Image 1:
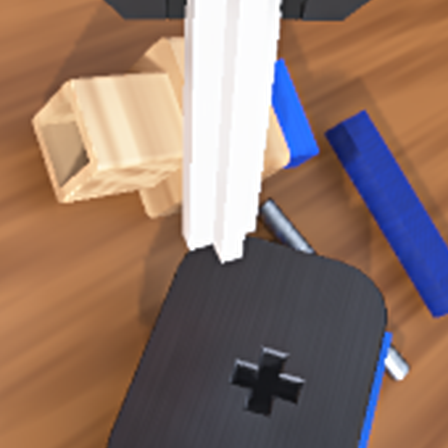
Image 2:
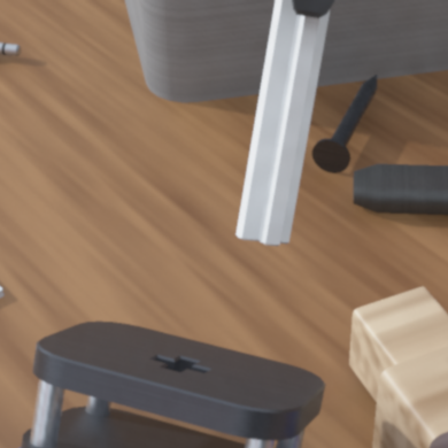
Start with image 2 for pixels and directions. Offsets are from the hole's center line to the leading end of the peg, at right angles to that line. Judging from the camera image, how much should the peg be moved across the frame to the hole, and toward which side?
11.0 mm toward the left
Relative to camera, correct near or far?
Near
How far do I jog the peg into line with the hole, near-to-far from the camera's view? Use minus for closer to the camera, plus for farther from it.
-8.3 mm
